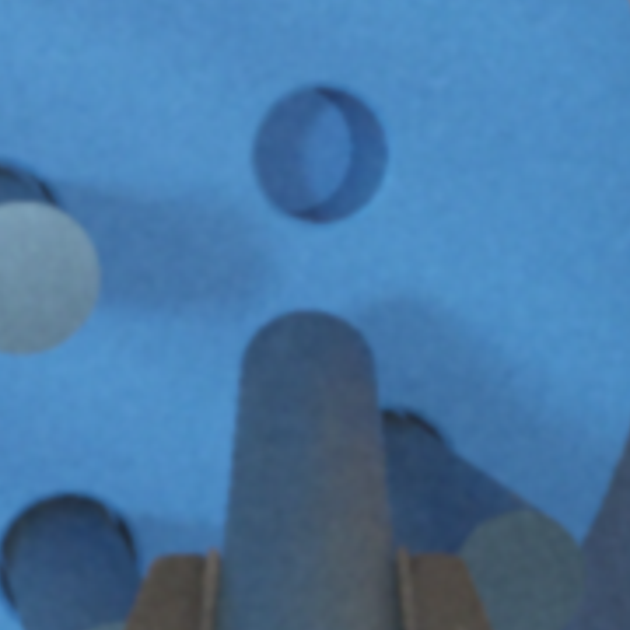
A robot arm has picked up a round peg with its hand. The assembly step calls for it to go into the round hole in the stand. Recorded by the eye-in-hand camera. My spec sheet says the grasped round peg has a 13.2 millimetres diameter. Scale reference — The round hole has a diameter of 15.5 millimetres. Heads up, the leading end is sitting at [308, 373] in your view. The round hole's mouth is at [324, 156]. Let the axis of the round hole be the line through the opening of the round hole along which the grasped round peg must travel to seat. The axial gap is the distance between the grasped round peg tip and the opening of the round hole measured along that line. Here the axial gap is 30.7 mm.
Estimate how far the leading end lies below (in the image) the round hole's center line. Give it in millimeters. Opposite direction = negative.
19.3
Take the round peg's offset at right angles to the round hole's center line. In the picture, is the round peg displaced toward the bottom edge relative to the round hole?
Yes
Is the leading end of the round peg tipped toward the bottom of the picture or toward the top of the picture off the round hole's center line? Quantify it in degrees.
Up, 12°
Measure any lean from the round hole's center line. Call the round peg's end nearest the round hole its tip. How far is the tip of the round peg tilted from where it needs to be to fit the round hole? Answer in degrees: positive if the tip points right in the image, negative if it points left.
+13°
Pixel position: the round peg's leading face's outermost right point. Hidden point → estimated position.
[376, 376]
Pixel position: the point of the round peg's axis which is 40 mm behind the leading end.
[308, 571]
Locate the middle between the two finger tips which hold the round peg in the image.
[308, 580]
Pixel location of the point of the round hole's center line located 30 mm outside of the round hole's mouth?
[398, 171]
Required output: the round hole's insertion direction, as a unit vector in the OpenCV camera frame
[-0.23, -0.08, 0.97]
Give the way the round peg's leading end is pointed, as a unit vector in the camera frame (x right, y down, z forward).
[0.00, -0.28, 0.96]
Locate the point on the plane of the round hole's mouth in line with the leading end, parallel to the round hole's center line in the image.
[245, 328]
